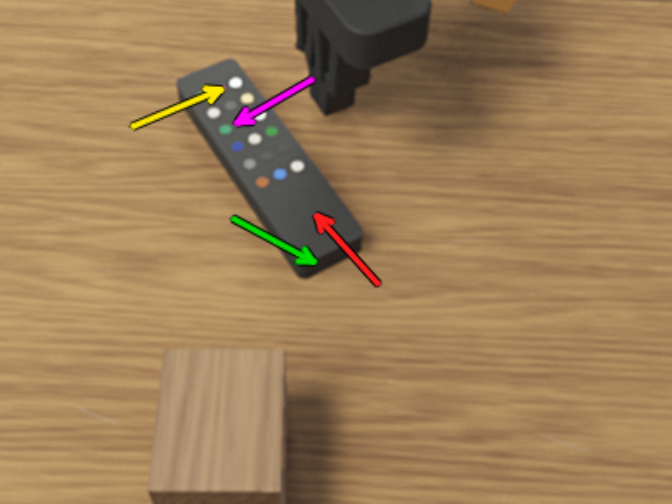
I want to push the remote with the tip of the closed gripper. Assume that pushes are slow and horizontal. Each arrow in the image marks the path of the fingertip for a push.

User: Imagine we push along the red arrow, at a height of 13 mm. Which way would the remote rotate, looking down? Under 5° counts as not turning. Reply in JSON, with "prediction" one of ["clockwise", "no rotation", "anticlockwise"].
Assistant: {"prediction": "no rotation"}
